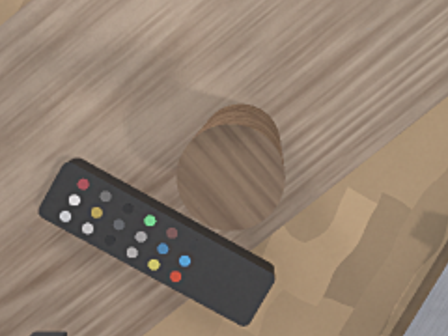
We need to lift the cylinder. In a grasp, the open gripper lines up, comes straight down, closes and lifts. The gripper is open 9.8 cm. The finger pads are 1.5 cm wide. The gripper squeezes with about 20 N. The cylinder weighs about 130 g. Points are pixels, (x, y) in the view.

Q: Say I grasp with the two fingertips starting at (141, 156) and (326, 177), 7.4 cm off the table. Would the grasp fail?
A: No
